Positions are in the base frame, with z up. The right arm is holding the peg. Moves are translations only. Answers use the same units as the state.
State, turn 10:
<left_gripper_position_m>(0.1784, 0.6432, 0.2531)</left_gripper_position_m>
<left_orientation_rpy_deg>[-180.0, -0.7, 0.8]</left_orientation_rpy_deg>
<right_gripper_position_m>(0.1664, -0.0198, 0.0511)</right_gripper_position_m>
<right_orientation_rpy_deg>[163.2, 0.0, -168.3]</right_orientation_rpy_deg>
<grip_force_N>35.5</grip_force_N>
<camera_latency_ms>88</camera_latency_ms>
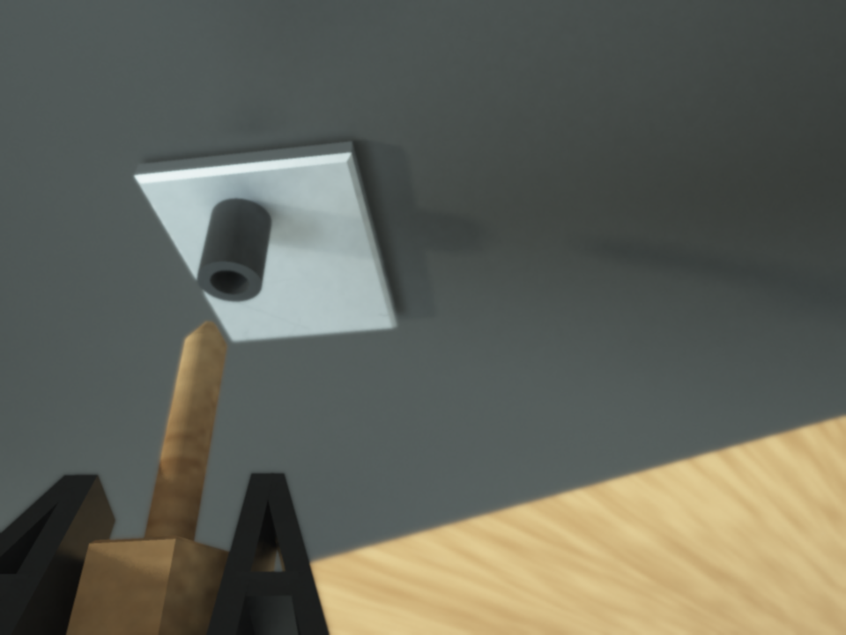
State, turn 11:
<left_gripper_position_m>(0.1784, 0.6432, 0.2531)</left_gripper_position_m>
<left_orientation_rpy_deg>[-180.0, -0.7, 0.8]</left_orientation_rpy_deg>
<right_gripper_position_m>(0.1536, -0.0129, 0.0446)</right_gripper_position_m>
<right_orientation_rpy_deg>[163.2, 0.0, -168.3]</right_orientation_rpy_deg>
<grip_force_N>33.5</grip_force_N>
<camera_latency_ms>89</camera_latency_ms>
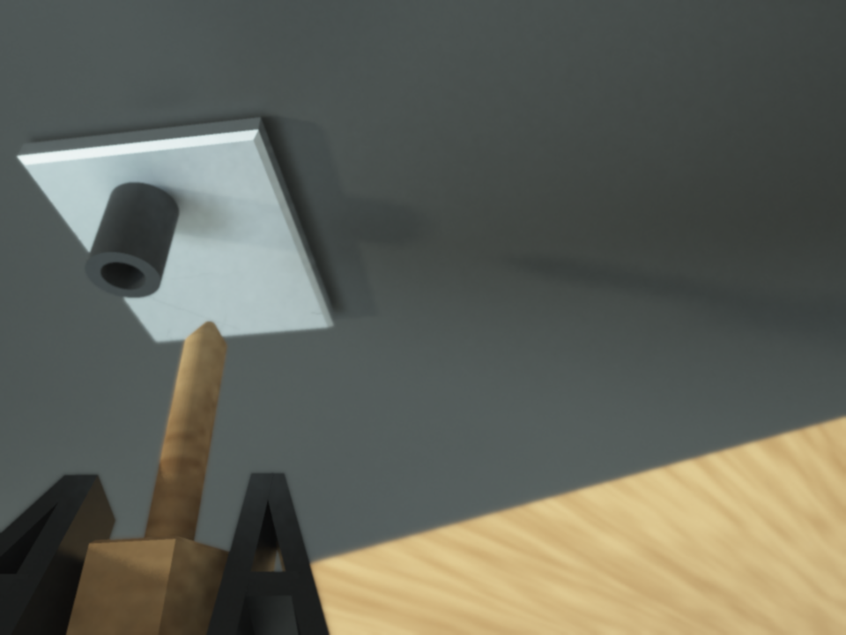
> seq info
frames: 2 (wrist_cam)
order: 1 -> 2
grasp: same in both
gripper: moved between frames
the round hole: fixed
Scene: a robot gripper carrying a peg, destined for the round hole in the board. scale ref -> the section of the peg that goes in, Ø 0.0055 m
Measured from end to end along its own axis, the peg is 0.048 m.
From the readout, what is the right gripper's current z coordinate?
0.0446 m
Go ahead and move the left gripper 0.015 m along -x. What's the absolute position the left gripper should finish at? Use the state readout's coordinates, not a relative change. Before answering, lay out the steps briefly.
Now at (0.1784, 0.6432, 0.2531)
Move by (-0.0150, 0.0000, 0.0000)
x: 0.1784 - 0.0150 = 0.1634
y: 0.6432 + 0.0000 = 0.6432
z: 0.2531 + 0.0000 = 0.2531
=> (0.1634, 0.6432, 0.2531)
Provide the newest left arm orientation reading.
[-180.0, -0.7, 0.8]
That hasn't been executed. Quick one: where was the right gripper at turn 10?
(0.1664, -0.0198, 0.0511)
